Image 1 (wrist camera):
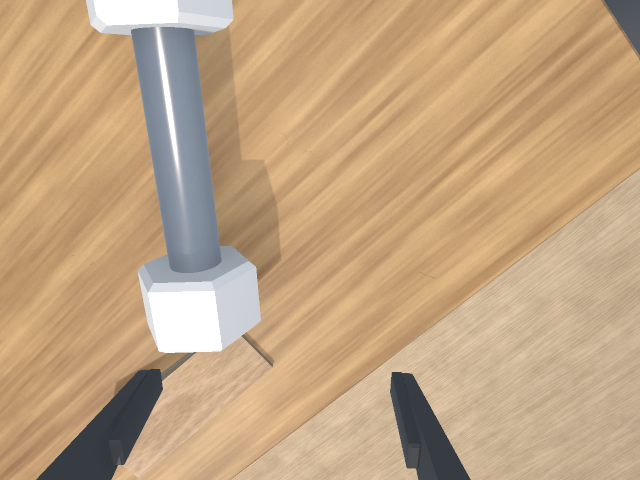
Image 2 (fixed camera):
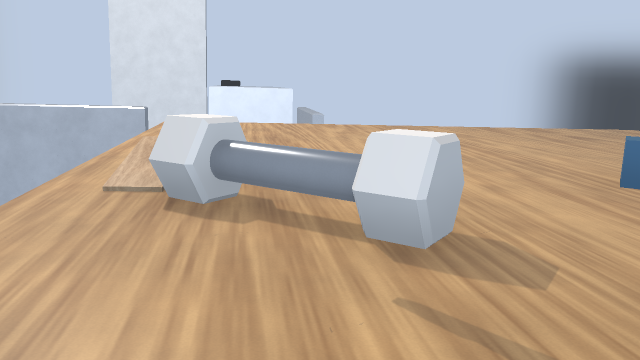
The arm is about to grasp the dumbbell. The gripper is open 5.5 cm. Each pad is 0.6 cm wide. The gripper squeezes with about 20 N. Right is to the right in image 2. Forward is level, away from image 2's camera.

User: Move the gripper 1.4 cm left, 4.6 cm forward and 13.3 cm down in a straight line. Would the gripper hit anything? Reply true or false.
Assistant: true
